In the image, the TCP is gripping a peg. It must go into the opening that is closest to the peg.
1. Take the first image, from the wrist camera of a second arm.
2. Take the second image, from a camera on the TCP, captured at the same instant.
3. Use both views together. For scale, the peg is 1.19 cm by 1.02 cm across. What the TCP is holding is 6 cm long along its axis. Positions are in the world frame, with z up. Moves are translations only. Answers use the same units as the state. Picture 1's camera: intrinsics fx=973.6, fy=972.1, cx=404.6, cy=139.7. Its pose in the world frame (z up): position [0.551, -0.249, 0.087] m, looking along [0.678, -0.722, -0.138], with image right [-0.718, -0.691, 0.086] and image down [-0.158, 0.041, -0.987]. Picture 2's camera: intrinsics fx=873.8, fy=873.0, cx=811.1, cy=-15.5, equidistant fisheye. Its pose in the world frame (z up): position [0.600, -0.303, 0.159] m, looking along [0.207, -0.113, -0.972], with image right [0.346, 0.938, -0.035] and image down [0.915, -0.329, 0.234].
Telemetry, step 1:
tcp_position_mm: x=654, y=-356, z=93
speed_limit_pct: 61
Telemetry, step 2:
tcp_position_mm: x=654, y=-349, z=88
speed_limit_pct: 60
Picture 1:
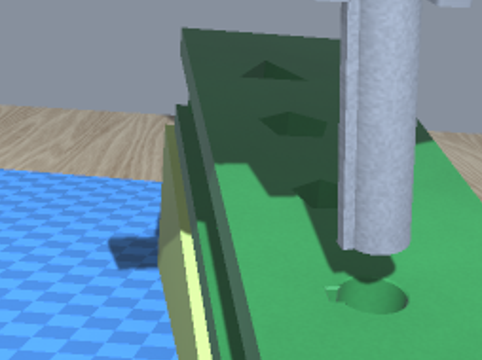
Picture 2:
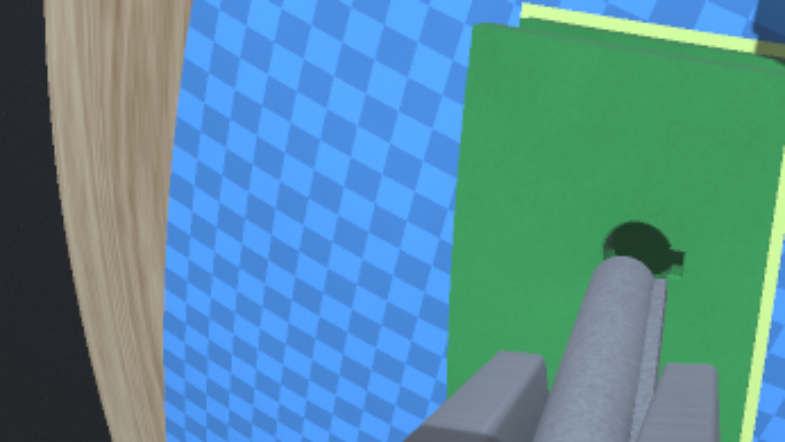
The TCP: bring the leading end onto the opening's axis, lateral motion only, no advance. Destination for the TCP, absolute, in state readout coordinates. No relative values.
x=652, y=-348, z=87
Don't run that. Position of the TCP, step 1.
x=654, y=-356, z=93
